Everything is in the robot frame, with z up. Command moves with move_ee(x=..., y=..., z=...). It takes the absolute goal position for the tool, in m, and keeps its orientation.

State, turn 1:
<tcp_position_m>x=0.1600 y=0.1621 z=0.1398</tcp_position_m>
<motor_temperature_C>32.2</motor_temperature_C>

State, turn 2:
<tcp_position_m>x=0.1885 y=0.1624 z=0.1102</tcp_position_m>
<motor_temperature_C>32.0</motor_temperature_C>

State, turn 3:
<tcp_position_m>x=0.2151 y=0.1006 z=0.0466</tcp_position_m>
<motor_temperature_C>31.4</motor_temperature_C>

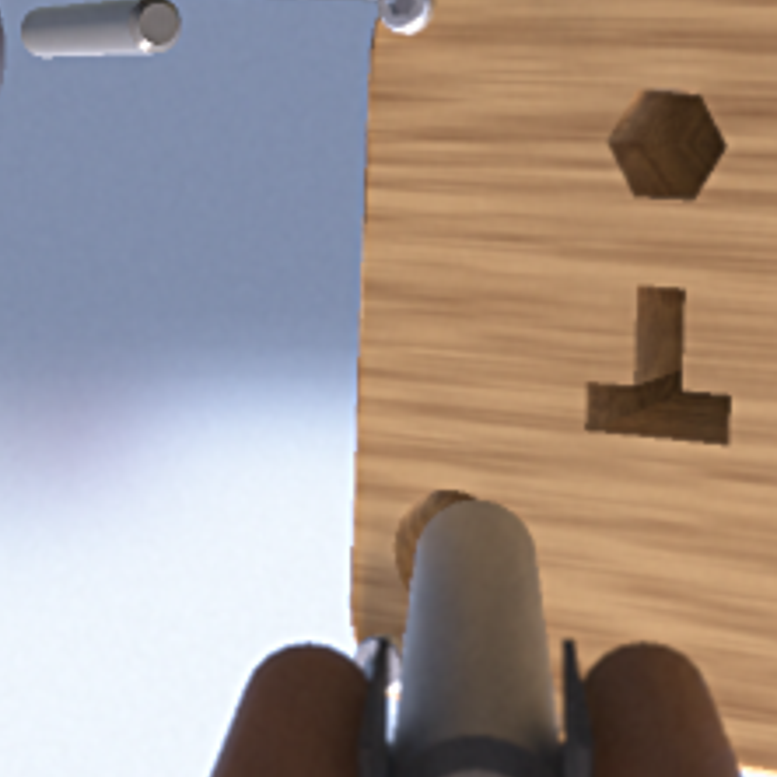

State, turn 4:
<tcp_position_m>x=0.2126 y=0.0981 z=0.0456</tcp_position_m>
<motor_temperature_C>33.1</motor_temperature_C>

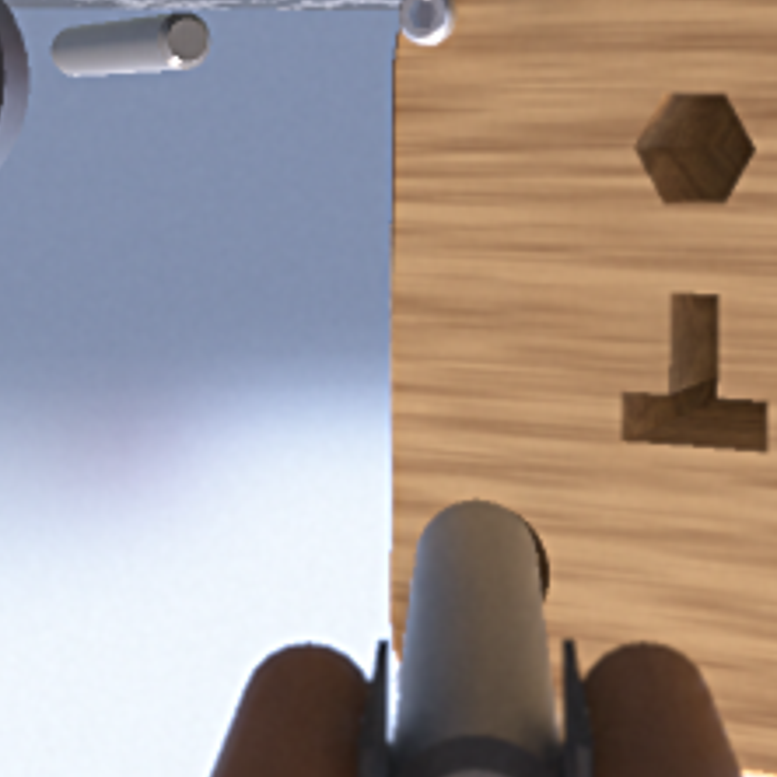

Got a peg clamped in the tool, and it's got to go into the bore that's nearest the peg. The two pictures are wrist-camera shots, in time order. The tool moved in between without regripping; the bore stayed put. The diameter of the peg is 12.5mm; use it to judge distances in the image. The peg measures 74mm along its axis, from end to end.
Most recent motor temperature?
33.1 C
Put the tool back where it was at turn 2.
move_ee(x=0.1885, y=0.1624, z=0.1102)
